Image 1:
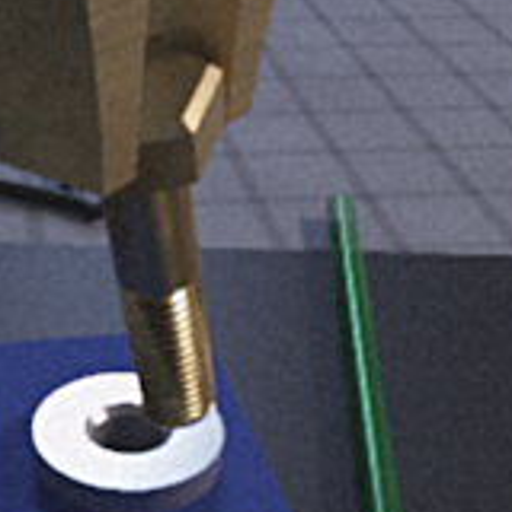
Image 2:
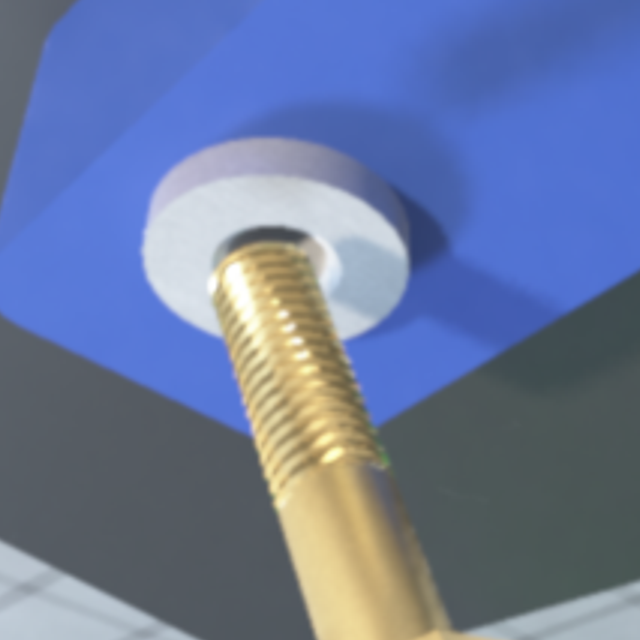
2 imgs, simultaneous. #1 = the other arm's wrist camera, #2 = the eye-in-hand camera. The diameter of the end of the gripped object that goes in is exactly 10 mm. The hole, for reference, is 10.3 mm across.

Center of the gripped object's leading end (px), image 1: [178, 402]
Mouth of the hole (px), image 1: [128, 427]
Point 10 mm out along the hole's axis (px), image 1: [131, 368]
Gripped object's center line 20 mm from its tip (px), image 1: [162, 298]
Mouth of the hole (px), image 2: [276, 268]
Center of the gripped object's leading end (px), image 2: [260, 277]
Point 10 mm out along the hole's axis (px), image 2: [269, 348]
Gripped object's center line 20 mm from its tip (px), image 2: [319, 447]
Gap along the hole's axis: 7.5 mm
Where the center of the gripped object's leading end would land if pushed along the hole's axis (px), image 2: [266, 217]
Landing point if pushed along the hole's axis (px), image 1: [174, 446]
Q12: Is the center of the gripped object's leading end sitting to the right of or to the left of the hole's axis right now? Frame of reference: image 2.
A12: Left
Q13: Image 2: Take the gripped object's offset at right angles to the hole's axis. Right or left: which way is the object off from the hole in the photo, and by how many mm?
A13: Left, 1.5 mm
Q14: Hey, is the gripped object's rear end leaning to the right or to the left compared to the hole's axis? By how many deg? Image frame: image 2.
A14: 18° right
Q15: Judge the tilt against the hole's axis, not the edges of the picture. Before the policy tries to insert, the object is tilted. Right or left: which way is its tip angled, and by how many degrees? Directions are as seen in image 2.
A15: Left, 18 degrees
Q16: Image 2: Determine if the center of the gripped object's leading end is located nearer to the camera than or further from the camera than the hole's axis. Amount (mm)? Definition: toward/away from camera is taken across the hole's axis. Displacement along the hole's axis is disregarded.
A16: 7.4 mm nearer
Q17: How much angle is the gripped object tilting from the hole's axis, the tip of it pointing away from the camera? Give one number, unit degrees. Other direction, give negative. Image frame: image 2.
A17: 4
